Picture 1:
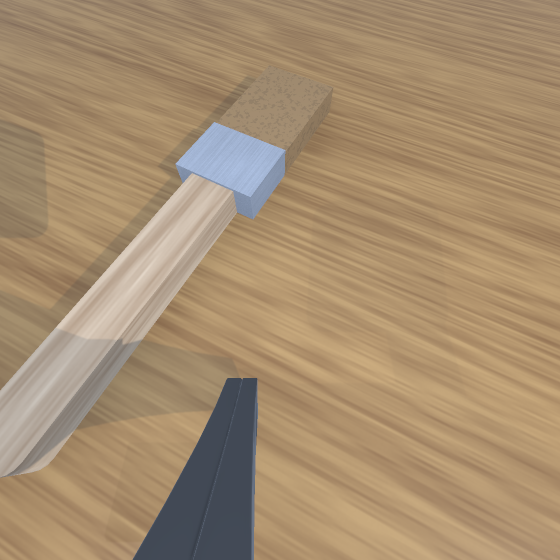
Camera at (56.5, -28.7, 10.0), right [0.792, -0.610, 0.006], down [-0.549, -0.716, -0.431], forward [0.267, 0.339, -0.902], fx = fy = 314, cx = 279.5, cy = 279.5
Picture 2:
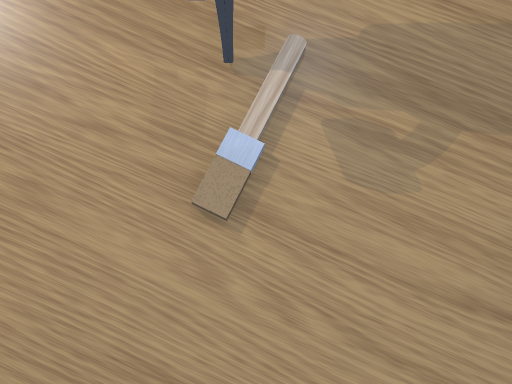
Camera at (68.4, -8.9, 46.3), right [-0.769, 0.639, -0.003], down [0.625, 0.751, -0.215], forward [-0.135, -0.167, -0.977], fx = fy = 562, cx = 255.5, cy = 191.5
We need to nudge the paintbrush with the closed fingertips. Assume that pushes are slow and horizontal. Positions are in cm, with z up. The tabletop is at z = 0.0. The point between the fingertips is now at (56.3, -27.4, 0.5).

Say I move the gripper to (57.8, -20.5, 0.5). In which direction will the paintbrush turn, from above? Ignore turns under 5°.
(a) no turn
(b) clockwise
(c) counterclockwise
b
